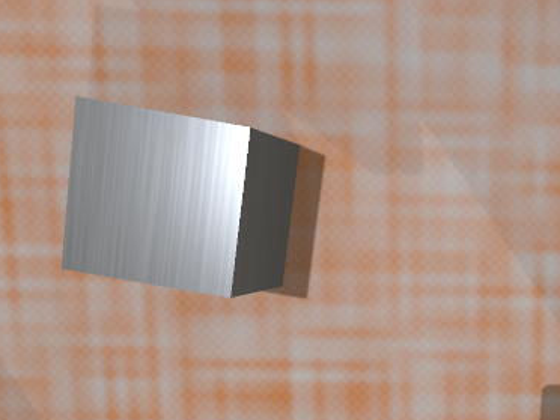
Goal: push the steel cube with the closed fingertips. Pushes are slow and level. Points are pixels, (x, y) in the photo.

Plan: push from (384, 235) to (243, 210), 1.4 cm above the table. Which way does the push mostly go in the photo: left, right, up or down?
left

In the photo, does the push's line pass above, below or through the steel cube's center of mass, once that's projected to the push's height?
Through it

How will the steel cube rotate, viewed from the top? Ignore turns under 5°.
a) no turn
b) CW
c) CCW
a
